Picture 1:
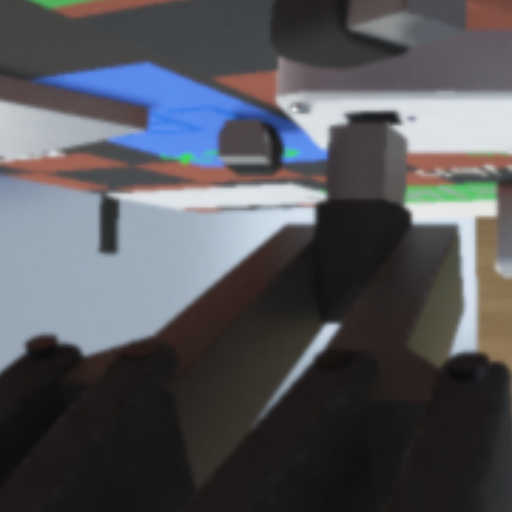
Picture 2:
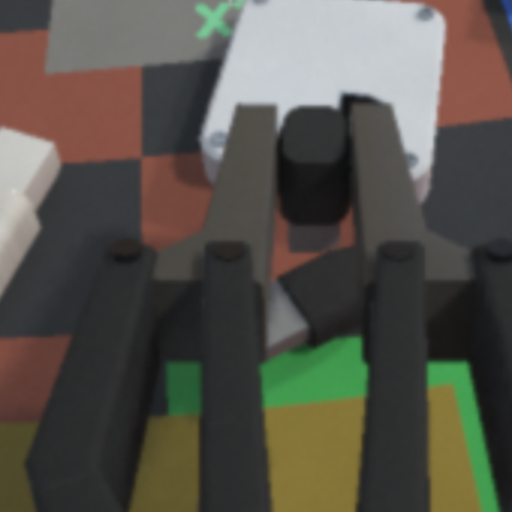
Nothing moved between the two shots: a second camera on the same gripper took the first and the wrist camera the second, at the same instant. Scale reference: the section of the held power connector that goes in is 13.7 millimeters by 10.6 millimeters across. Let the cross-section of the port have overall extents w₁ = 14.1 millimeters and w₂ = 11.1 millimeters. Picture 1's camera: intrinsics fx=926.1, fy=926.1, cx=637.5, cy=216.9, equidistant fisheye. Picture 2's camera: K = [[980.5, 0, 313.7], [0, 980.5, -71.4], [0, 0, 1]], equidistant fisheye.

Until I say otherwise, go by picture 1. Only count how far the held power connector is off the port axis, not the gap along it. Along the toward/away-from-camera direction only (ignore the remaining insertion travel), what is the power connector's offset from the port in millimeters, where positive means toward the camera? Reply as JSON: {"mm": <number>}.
{"mm": 42.0}

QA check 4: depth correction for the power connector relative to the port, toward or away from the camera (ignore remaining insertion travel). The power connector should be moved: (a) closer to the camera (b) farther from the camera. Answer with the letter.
b

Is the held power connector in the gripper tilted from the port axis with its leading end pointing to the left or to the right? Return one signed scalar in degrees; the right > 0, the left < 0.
1
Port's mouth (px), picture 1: (372, 118)
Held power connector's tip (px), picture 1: (367, 130)
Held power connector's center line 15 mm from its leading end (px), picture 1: (364, 220)
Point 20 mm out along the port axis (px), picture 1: (371, 211)
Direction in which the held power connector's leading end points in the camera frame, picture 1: [0.00, -0.99, 0.11]
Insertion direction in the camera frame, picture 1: [-0.02, -0.99, 0.10]
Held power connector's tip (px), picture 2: (314, 227)
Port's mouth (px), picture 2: (359, 115)
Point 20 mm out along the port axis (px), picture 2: (360, 60)
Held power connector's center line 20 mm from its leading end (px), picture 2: (314, 171)
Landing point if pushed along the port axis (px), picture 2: (315, 254)
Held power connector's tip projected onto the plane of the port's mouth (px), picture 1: (369, 67)
